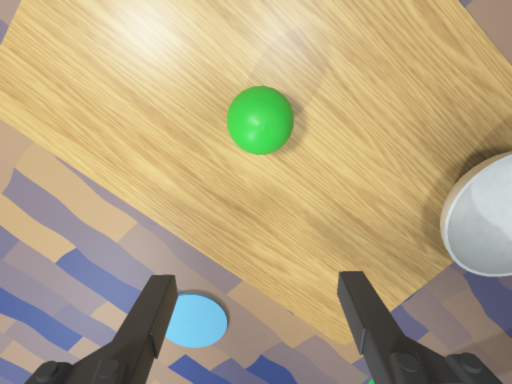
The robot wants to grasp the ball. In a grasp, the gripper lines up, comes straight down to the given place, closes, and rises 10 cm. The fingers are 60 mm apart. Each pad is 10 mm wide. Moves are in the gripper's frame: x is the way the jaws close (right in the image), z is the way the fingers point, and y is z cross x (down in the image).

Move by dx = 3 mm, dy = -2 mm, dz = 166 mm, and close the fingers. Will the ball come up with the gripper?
No.

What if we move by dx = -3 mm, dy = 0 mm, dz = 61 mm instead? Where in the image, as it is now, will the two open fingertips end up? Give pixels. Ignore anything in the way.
[197, 213] and [304, 211]

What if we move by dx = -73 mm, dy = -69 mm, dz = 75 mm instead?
[54, 84] and [169, 82]

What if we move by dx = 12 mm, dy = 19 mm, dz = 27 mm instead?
[218, 280] and [343, 277]

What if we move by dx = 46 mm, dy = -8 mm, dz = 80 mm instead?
[281, 186] and [379, 184]

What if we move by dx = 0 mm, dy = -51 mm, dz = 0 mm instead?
[157, 153] and [351, 149]

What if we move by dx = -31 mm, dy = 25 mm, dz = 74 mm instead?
[159, 241] and [254, 239]
